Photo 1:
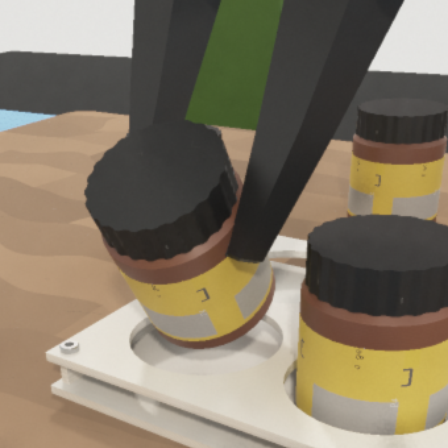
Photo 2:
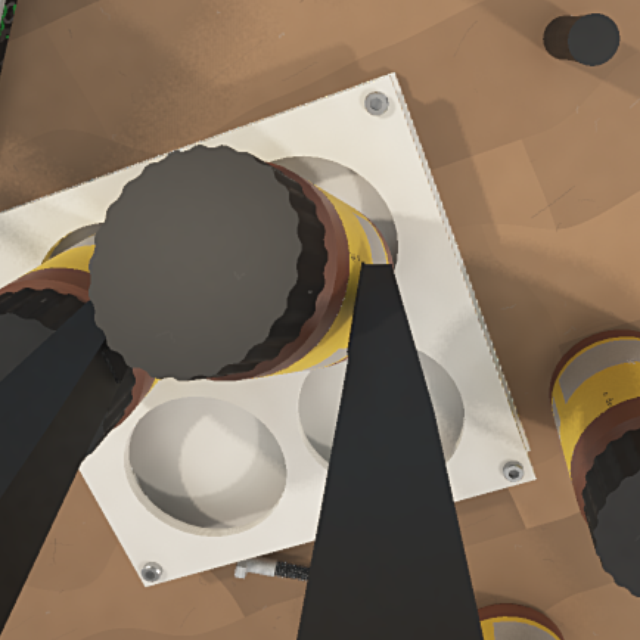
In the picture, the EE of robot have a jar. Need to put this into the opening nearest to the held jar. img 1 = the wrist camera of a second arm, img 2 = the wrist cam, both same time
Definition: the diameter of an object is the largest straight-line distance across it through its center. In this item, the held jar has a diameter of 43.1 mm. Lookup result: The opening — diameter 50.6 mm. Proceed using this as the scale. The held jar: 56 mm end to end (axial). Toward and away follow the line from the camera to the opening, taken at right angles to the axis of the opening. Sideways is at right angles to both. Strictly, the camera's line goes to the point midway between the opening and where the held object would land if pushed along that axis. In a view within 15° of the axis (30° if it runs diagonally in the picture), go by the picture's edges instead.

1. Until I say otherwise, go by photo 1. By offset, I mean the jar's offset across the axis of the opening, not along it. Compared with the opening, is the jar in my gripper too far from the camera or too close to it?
It's too far from the camera.
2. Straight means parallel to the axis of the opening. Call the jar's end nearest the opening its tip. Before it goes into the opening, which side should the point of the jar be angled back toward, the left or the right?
It should be angled back toward the left.
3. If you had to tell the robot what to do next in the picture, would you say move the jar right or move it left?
I'd say move it left.
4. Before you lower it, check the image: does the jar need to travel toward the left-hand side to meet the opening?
Yes
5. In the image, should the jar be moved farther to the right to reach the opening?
No
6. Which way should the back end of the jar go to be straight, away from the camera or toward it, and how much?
Away from the camera, 26 degrees.
